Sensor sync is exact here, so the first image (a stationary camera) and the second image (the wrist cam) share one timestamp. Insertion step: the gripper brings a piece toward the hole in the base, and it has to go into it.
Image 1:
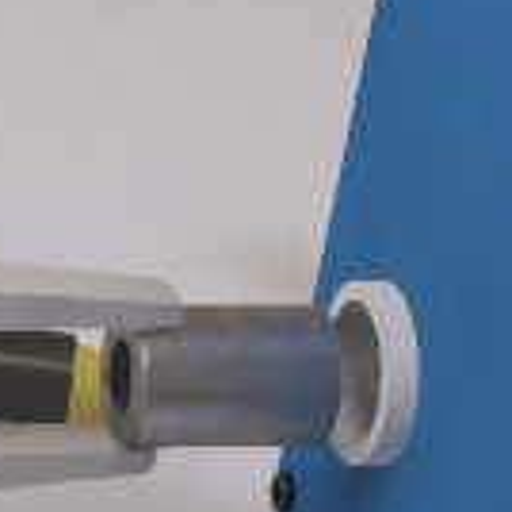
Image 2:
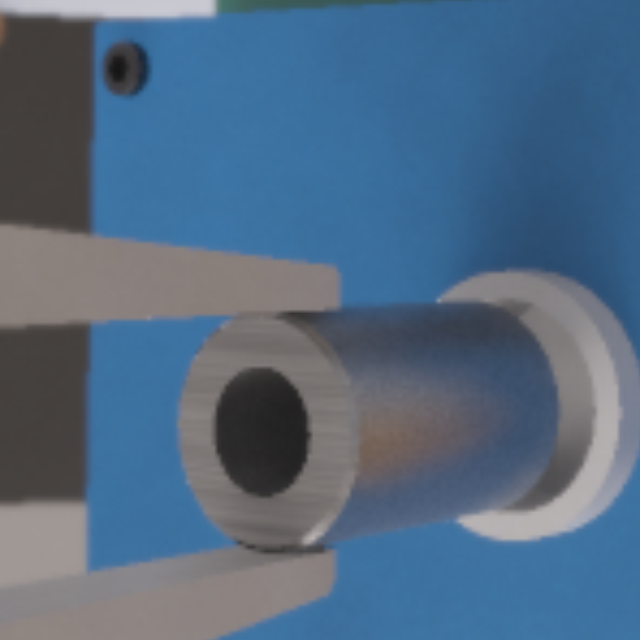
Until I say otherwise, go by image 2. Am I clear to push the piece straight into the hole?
Yes. It's lined up and straight, so push it straight in.
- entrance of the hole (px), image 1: [353, 373]
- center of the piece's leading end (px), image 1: [316, 375]
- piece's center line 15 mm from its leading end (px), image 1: [209, 375]
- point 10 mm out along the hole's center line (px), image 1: [282, 373]
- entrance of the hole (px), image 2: [505, 405]
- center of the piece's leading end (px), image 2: [471, 406]
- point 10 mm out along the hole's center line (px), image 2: [439, 413]
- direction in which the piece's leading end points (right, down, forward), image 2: [0.55, 0.01, 0.83]
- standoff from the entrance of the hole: 5.2 mm
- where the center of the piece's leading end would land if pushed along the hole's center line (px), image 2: [505, 402]
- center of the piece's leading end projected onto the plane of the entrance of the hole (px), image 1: [352, 375]
